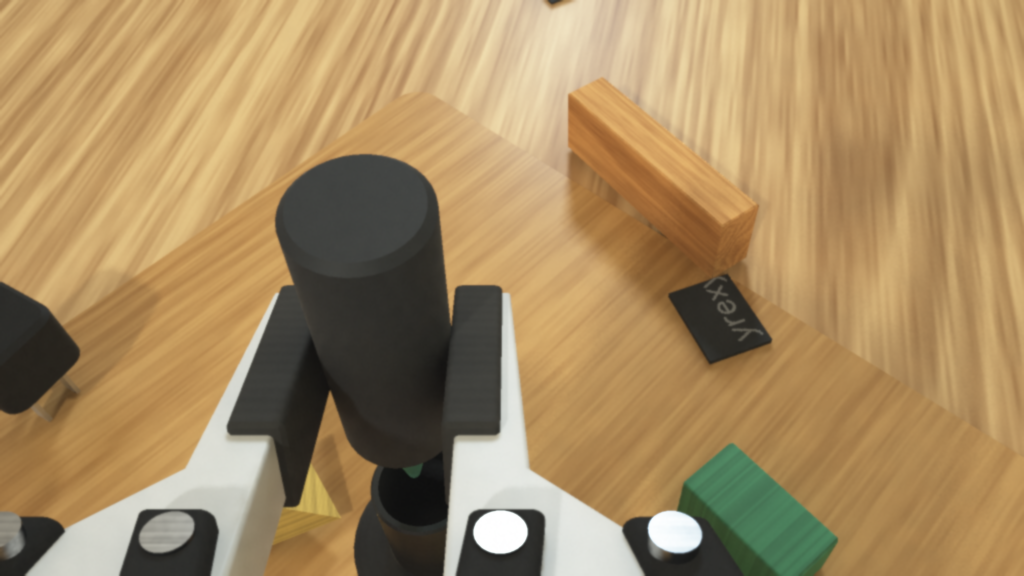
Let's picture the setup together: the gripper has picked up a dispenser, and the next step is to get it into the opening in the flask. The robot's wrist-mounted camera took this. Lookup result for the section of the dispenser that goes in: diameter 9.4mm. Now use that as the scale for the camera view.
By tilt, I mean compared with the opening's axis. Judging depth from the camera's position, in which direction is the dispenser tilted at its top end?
Toward the camera's position
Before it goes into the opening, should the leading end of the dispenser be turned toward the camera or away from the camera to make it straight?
toward
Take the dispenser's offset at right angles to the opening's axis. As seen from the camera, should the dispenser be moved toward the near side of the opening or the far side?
near
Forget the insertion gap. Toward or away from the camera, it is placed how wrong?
Too far away from the camera
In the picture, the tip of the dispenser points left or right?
left
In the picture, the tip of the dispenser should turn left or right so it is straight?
right
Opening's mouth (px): x=423, y=483
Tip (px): x=414, y=472
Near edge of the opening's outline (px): x=435, y=523
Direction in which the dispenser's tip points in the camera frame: [0.00, 0.59, 0.81]
